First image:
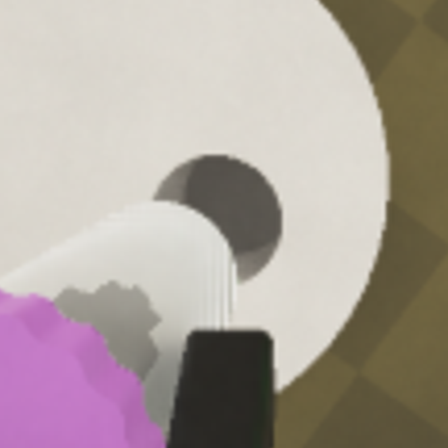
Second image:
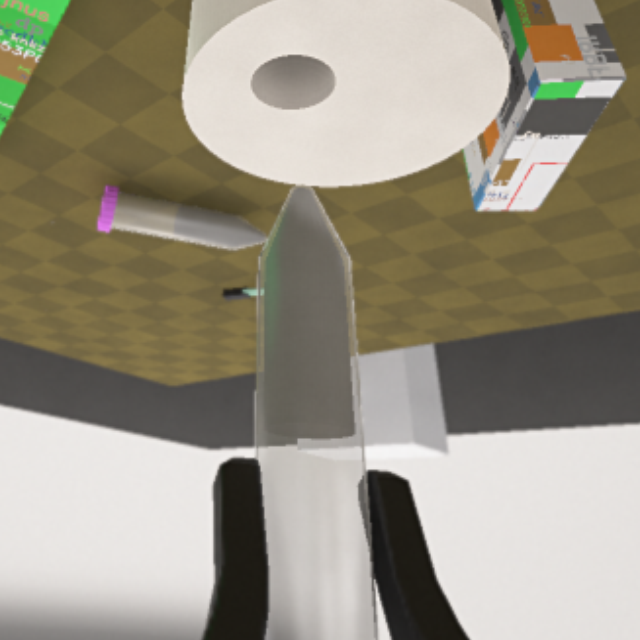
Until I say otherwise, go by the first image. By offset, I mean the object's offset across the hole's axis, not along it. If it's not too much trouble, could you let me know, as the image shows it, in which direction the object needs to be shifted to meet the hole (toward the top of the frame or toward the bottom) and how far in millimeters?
Toward the top of the frame, 1 mm
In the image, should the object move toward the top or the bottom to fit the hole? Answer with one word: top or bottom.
top
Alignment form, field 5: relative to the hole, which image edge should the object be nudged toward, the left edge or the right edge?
Right edge
